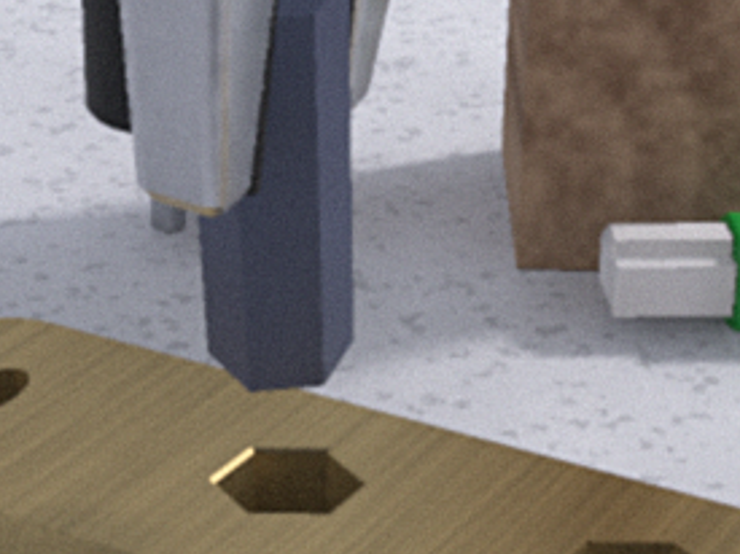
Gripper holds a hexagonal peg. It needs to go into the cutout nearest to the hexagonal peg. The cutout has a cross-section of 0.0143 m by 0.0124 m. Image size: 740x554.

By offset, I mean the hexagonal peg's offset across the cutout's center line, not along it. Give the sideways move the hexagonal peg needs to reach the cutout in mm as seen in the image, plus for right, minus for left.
+0.9 mm
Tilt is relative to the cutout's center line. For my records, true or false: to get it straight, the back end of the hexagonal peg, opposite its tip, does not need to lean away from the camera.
False
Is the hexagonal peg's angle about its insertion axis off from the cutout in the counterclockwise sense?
Yes.
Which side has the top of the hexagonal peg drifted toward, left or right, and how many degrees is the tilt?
Left, 2°
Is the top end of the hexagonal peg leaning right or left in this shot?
Left.
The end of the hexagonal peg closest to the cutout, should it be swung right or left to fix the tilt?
It should be swung left.
